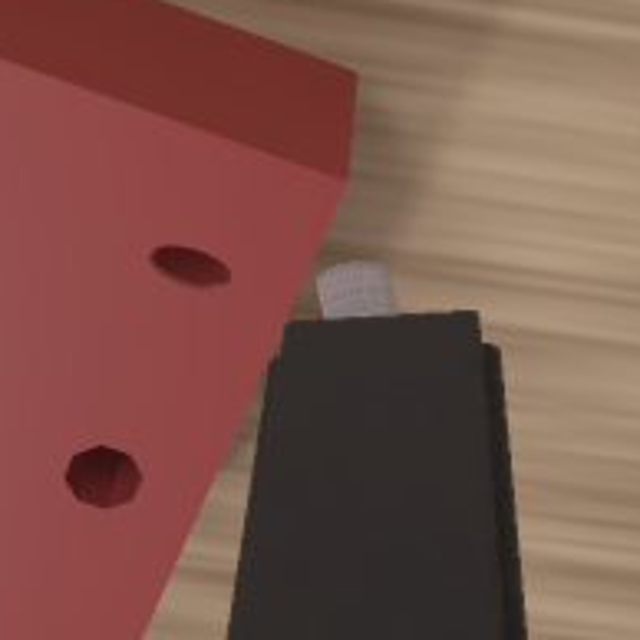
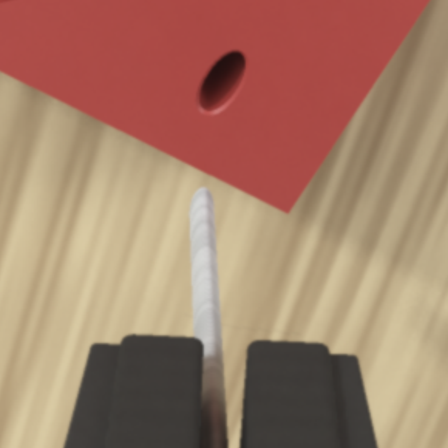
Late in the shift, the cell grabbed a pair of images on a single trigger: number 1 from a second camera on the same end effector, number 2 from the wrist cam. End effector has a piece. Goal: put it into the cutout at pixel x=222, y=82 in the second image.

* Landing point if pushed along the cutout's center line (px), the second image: [201, 207]
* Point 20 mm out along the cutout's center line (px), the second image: [219, 175]
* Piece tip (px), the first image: [352, 275]
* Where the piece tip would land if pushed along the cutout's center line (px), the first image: [352, 270]
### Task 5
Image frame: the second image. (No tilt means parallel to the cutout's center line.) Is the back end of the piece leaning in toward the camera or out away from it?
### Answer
away
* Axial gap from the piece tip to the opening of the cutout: 0.8 mm
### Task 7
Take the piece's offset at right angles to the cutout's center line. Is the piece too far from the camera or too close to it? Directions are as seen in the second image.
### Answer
Too far from the camera, by 16.1 mm.
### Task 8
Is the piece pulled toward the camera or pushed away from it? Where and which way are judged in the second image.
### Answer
pushed
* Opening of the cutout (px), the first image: [191, 268]
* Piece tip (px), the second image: [201, 211]
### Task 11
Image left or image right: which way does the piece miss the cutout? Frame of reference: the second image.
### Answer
Image left
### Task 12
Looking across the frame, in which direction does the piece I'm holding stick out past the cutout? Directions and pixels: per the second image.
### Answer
To the left.
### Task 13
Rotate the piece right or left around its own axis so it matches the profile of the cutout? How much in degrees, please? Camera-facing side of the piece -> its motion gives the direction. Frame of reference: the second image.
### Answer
Right, 26.0 degrees
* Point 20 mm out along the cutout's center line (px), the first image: [155, 405]
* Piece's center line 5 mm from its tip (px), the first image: [359, 301]
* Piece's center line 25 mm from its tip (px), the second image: [210, 392]
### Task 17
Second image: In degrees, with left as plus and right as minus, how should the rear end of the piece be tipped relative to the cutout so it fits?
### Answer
+4.1°
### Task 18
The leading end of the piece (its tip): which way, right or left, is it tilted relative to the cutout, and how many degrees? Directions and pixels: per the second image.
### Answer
Left, 4.1°
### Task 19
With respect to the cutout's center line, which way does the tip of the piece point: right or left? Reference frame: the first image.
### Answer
Left
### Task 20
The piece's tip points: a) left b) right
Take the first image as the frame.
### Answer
a
